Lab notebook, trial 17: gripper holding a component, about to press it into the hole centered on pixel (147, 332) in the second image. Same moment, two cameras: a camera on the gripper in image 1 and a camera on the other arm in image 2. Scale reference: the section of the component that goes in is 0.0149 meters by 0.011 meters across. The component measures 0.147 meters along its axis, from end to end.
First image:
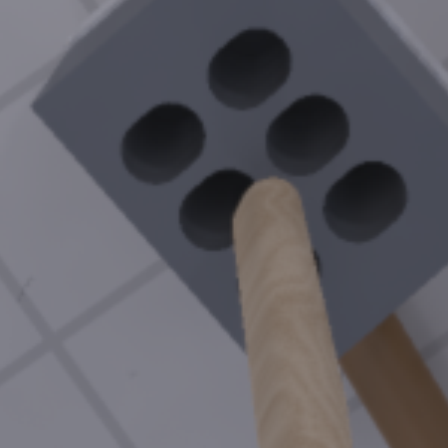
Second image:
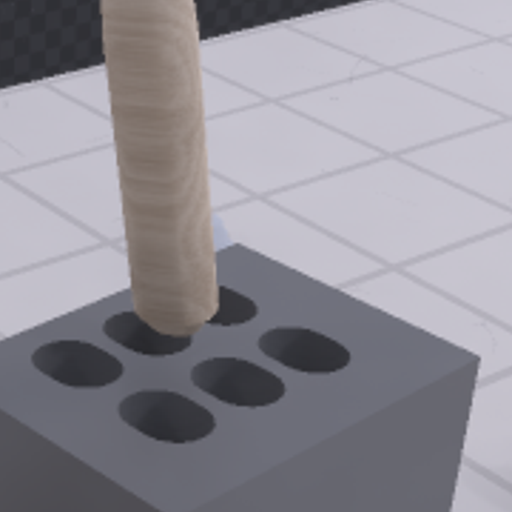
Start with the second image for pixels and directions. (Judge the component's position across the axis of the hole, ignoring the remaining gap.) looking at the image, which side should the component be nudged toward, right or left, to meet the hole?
left

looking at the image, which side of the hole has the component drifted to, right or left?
right

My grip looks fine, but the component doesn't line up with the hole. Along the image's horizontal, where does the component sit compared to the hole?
To the right of it.

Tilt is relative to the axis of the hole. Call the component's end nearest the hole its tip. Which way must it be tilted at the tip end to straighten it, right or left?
left

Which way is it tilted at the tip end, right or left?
right

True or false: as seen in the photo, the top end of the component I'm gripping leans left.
True

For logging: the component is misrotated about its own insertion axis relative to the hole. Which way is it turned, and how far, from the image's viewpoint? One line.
counterclockwise 24 degrees

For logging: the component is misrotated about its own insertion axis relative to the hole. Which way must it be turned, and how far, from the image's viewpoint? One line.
clockwise 24 degrees

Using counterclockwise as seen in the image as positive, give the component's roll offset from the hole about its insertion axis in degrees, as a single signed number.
24

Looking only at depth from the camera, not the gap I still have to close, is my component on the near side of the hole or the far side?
It's on the near side.

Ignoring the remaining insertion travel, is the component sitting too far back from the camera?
No.

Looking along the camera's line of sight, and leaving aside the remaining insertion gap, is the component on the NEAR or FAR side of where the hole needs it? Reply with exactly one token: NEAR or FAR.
NEAR

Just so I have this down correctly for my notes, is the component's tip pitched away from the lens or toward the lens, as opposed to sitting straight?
Away

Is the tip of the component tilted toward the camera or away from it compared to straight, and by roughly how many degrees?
Away from the camera, 8°

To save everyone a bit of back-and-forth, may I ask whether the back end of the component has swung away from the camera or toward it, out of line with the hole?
Toward
